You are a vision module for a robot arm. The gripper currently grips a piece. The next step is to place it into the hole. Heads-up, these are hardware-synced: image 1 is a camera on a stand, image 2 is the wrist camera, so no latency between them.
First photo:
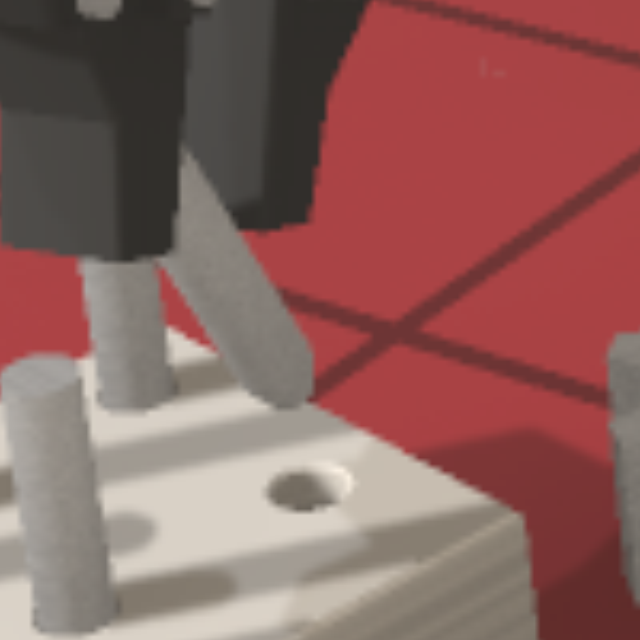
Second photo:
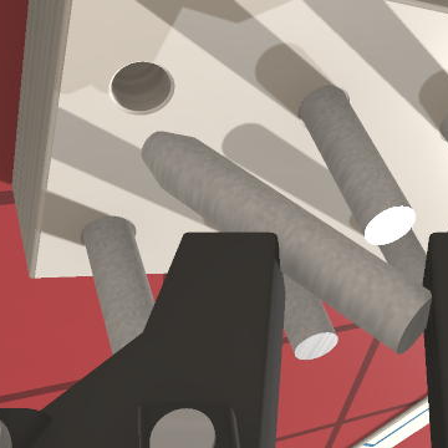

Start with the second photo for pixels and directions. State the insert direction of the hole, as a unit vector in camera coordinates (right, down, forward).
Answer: [-0.38, -0.77, 0.51]
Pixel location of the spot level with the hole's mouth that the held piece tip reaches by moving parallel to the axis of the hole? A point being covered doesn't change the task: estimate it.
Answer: (137, 97)
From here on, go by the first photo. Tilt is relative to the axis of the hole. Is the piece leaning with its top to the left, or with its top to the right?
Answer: Top to the left
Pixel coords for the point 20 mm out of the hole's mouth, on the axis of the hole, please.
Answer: (280, 270)
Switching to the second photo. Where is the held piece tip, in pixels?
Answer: (155, 147)
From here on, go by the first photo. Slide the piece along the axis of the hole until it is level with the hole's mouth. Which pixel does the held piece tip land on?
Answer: (303, 480)
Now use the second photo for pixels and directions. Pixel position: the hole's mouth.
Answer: (142, 89)
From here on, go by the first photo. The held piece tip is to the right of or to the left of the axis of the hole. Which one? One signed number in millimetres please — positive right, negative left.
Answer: -0.5
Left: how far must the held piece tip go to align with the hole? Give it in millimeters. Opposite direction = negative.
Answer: -0.5
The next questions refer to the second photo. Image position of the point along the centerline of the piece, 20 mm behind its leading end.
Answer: (296, 242)
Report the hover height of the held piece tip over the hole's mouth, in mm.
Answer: 8.6
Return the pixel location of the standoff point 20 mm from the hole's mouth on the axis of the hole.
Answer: (188, 216)
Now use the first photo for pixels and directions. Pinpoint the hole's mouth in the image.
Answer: (309, 487)
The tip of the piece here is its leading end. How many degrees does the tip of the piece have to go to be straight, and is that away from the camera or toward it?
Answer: 25°, toward the camera
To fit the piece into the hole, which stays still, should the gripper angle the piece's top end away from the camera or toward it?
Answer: Angle the top end 25 degrees away from the camera.
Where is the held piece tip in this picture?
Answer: (290, 389)
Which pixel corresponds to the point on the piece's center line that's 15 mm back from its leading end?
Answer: (227, 289)
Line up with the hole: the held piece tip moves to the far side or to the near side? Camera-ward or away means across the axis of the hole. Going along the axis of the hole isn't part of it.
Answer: Near side
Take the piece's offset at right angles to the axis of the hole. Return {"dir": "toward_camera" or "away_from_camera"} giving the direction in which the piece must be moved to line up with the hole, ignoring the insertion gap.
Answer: {"dir": "toward_camera"}
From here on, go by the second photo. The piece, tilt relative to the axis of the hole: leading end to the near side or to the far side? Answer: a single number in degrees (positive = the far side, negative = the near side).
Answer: -2
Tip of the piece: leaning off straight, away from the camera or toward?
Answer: Toward
